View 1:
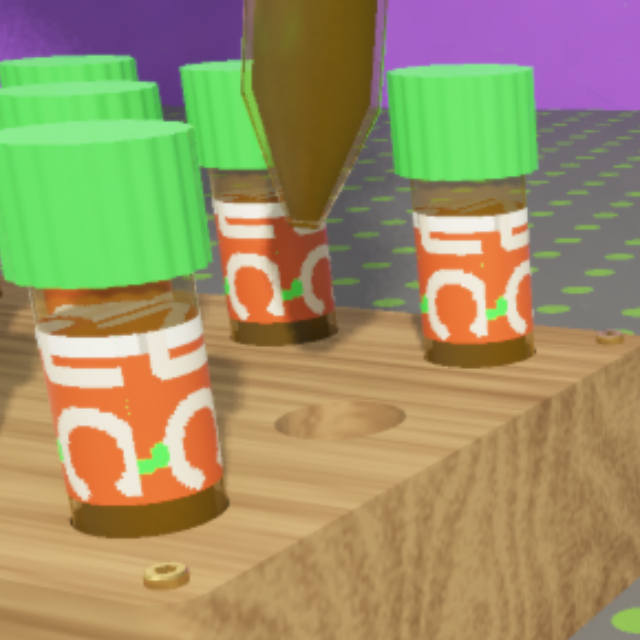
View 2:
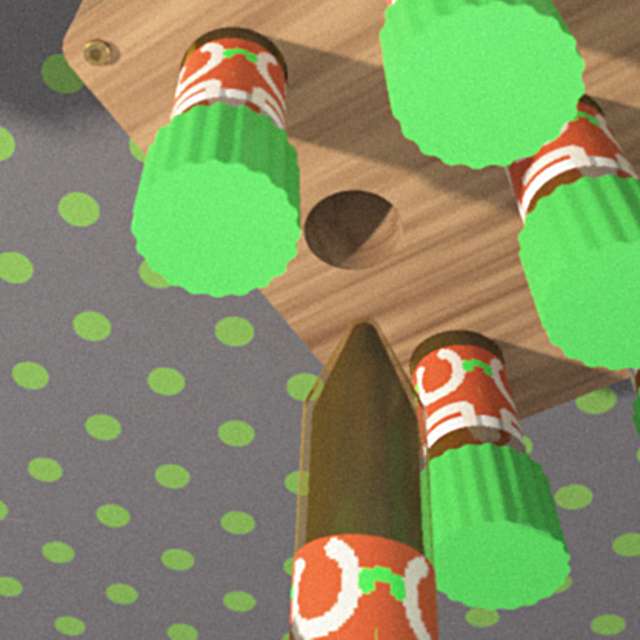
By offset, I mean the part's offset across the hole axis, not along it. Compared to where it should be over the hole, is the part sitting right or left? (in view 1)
left
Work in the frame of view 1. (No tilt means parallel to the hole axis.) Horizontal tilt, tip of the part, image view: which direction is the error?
Left
